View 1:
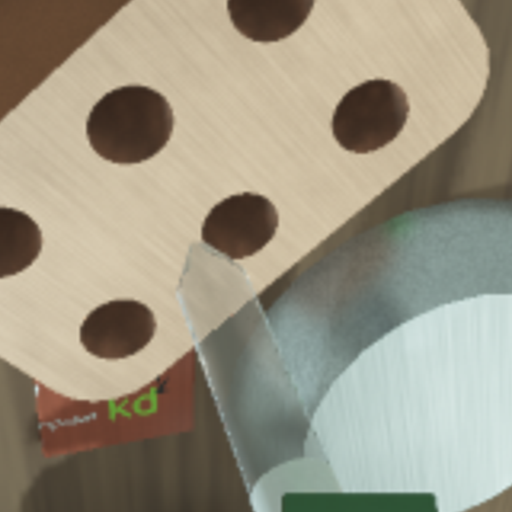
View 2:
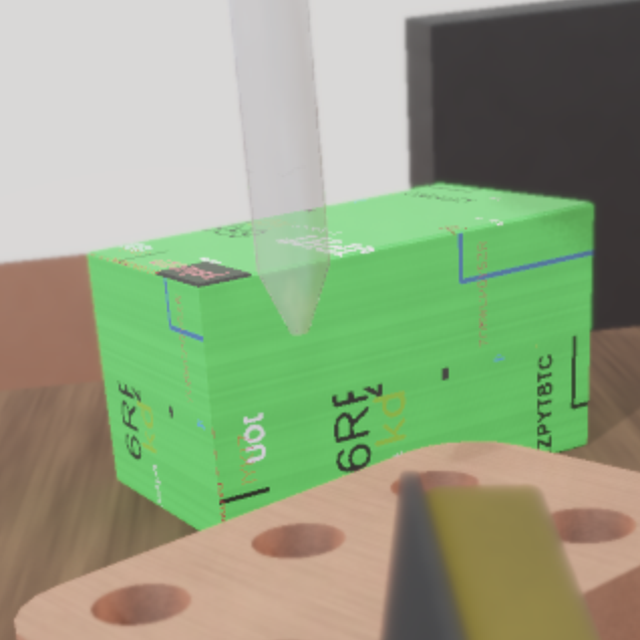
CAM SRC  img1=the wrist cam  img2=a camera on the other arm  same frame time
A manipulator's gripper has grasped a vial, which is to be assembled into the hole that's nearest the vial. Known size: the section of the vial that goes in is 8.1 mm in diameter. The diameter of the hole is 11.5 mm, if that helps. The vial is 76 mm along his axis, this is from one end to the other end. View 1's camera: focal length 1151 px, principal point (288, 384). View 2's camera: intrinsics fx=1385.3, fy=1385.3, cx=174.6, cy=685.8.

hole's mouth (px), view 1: (130, 125)
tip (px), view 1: (197, 248)
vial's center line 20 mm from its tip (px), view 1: (243, 363)
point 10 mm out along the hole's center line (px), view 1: (149, 166)
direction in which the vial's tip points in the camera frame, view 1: [-0.29, -0.68, 0.67]
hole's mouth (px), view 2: (298, 540)
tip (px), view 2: (299, 332)
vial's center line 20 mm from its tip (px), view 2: (281, 145)
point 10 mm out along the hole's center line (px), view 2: (292, 462)
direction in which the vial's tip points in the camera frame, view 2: [0.14, 0.87, 0.47]
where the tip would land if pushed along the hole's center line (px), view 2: (313, 543)
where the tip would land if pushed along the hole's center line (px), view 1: (144, 134)

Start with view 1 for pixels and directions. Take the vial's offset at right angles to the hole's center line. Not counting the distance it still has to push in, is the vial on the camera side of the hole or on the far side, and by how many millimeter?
On the far side, 2 mm.

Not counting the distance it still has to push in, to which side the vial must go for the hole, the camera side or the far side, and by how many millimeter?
To the camera side, 2 mm.

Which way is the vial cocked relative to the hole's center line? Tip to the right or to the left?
right

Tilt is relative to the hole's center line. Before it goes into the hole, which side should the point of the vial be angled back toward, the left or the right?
It should be angled back toward the left.
